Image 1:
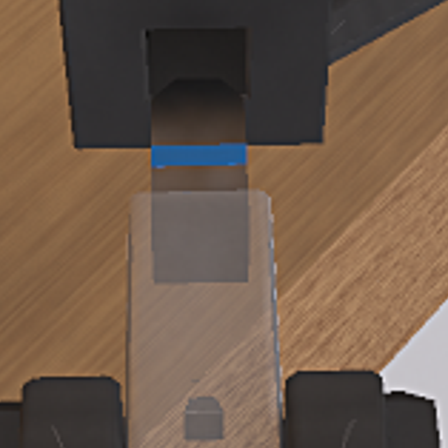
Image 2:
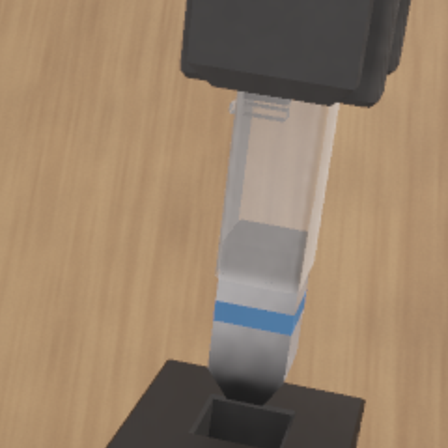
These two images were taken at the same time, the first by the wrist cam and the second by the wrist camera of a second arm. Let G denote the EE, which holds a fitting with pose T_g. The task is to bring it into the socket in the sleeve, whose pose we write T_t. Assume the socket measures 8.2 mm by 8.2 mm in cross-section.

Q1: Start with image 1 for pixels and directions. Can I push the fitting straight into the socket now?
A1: Yes. It's lined up and straight, so guide it straight in.

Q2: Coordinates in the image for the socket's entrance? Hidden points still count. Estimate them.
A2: (197, 65)

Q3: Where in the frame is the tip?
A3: (197, 92)

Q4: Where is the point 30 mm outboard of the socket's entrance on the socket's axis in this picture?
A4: (203, 387)

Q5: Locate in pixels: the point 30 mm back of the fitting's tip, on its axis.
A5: (203, 425)

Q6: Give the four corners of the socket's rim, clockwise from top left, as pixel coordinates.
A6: (145, 32), (247, 30), (246, 97), (149, 99)

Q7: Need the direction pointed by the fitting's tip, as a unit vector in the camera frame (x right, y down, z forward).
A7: [-0.03, -0.73, 0.69]

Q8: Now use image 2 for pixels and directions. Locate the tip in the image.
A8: (248, 394)

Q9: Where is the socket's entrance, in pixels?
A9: (244, 421)

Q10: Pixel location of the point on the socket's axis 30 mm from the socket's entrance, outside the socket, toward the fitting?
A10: (288, 112)

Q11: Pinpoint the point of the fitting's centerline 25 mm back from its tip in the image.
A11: (284, 136)

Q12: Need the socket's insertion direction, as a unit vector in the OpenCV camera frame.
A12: [-0.13, 0.90, 0.41]

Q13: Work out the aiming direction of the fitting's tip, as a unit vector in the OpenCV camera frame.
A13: [-0.13, 0.90, 0.41]

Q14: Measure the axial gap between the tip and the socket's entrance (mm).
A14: 2.9 mm

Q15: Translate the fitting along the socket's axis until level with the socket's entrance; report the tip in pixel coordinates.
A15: (244, 421)

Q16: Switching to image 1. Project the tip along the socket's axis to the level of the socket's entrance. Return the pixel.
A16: (197, 65)
